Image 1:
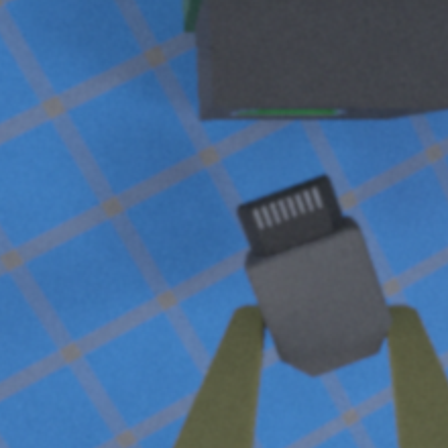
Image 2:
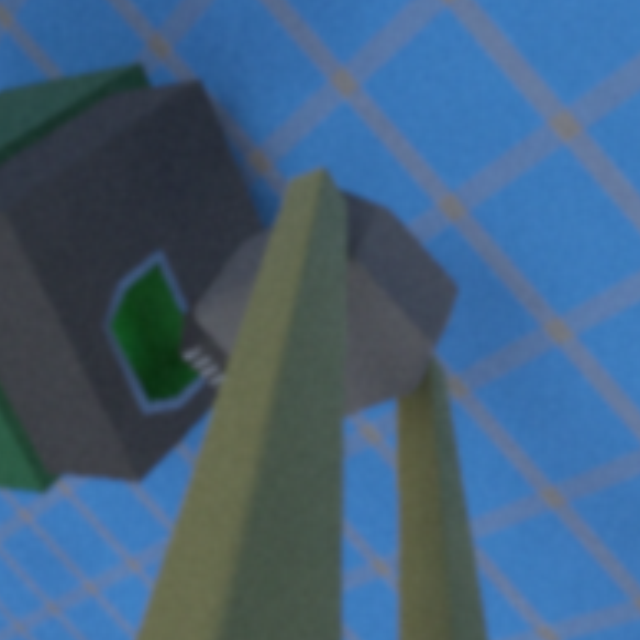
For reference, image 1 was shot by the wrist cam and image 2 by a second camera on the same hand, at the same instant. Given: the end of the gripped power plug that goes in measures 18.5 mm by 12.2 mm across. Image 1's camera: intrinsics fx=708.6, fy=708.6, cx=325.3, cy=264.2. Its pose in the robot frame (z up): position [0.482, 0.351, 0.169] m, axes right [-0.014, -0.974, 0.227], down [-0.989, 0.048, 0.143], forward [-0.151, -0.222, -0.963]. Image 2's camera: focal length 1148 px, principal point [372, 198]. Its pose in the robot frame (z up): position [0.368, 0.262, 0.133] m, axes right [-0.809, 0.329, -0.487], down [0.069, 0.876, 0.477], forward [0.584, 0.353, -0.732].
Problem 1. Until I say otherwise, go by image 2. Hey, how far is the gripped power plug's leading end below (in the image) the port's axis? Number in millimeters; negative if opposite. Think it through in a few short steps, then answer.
Tip at [234, 355], port at [156, 339]
Gap along the axis ≈ 14.7 mm
Pushed straight in, it lands at [158, 354]
Its miss has a component of 14.7 px down in the image
Scale that way ≈ 7.1 px/mm
Offset = 14.7 / 7.1 = 2.1 mm
Final answer: +2.1
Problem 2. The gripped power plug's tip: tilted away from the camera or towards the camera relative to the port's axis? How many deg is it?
10° away
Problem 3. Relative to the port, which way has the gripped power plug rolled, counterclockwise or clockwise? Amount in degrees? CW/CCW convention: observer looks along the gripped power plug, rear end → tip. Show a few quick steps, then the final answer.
Across its tip, its midline runs from [187, 307] to [279, 401]
Matched to the port, that would run from [193, 301] to [274, 408]
So it's rolled about 9° counterclockwise
Final answer: 9° counterclockwise
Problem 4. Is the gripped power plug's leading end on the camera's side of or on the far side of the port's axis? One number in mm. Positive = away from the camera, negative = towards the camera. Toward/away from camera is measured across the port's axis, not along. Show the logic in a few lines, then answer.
Image 2: tip at [234, 355], port at [156, 339]
Image 1: tip at [282, 192], port at [289, 112]
Let g be the gap along the axis, d the offset away from image 2's camera, and s the offset downward in image 2
s ≈ 2.1 mm
In image 2 it looks 10.3 mm out along the axis: 0.69 g + 0.73 d - 0.01 s = 10.3
In image 1 it looks 14.6 mm out along the axis: 1.0 g + 0.04 d - 0.04 s = 14.6
Solving: g = 14.7 mm, d = 0.3 mm
Final answer: +0.3
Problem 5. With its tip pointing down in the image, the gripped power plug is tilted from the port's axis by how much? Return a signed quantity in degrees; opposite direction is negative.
+16
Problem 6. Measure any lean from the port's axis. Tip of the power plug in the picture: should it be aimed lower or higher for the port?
higher
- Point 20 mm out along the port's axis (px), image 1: [292, 220]
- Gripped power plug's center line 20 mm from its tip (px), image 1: [318, 290]
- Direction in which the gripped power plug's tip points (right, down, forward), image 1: [-0.33, -0.91, -0.24]
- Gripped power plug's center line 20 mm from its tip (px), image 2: [328, 310]
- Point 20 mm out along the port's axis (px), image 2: [262, 340]
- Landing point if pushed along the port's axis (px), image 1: [280, 112]
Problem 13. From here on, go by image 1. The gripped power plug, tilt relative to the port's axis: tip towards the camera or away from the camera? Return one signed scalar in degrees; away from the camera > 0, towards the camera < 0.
-5
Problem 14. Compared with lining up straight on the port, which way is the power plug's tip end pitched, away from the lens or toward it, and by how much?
Toward the lens, 5°
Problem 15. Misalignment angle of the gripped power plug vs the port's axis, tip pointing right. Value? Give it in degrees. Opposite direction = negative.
-19
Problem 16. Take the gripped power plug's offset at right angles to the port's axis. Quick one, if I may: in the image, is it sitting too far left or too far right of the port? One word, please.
left
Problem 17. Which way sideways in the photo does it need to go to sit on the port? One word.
right
